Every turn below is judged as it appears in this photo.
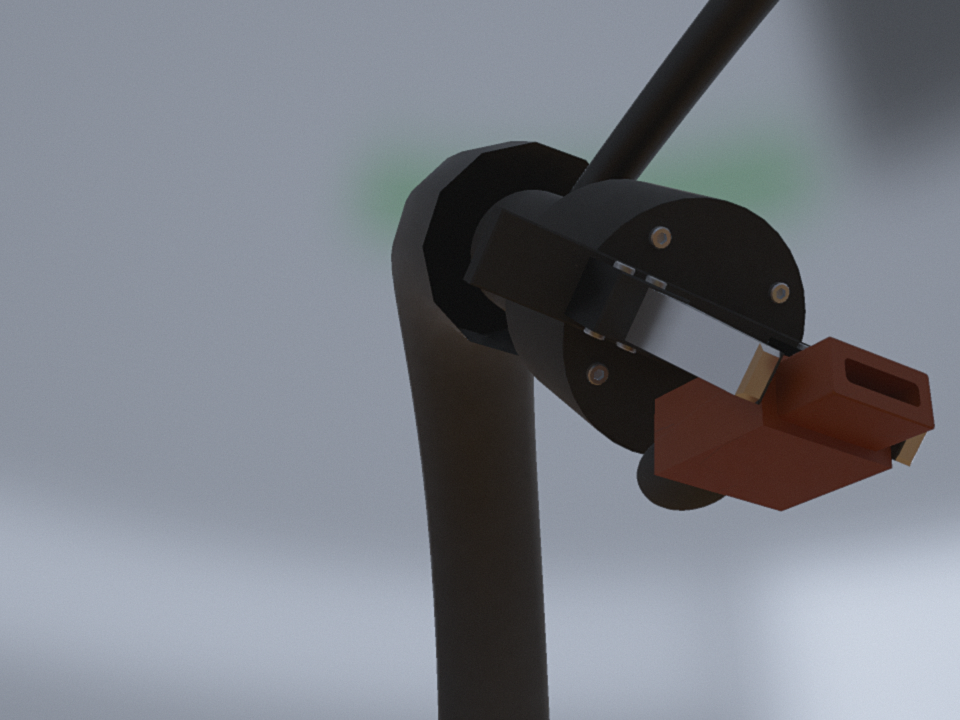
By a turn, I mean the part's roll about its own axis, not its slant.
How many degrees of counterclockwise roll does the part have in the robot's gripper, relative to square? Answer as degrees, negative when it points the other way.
4
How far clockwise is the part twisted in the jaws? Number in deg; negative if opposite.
-4
